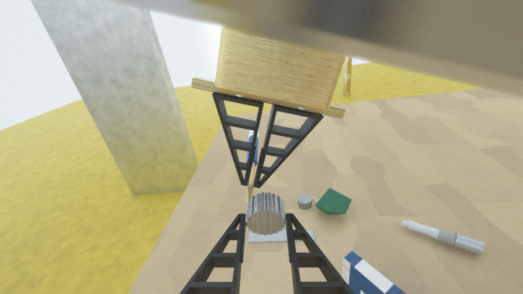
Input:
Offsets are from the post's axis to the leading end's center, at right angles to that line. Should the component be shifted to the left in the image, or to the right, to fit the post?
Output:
It should be shifted to the left.
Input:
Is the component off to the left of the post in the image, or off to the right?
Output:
It's off to the right.
